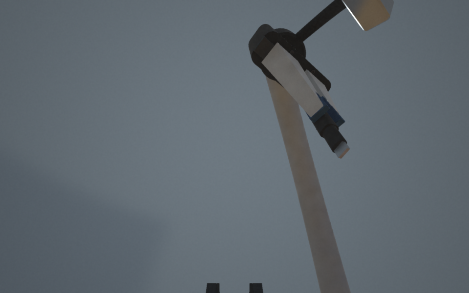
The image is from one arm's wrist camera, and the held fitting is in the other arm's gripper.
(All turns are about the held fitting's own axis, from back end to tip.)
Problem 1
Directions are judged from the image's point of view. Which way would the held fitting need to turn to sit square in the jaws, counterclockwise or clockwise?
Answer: Clockwise
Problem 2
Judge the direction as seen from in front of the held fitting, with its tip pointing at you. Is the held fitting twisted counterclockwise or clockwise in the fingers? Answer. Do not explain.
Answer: Counterclockwise
